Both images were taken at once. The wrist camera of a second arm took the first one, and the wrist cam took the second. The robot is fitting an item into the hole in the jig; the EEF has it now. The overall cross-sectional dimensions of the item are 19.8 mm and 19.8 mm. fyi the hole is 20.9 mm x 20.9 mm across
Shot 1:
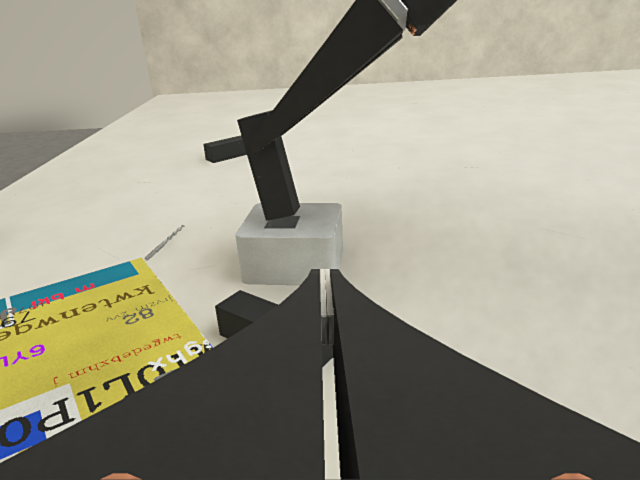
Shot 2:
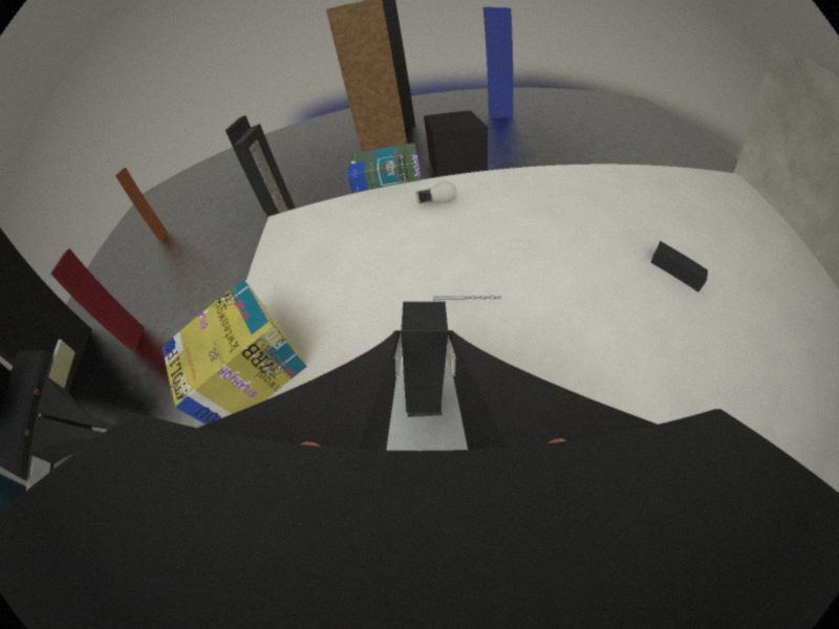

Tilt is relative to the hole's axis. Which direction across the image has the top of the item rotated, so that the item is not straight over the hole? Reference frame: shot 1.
Left

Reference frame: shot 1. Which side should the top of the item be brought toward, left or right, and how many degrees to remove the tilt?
Right, 10.1°

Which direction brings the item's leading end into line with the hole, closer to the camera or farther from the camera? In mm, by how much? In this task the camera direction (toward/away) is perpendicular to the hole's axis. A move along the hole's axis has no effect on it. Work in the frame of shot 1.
Farther, 0.3 mm

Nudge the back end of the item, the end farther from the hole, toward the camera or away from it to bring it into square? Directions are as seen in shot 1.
Toward the camera

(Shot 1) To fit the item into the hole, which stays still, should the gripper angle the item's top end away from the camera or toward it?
Angle the top end 9.9 degrees toward the camera.
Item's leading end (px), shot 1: [283, 214]
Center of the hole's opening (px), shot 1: [282, 221]
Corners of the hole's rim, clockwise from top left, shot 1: [270, 215], [300, 215], [295, 228], [263, 228]
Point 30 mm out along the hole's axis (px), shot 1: [278, 179]
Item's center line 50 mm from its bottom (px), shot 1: [263, 140]
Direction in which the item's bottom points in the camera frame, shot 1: [0.24, 0.93, 0.28]
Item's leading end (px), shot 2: [423, 398]
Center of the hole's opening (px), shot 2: [424, 400]
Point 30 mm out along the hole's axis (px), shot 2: [417, 380]
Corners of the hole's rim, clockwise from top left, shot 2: [407, 385], [440, 383], [441, 415], [407, 417]
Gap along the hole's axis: 5.8 mm
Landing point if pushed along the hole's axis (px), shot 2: [424, 402]
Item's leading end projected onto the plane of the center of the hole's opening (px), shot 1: [284, 221]
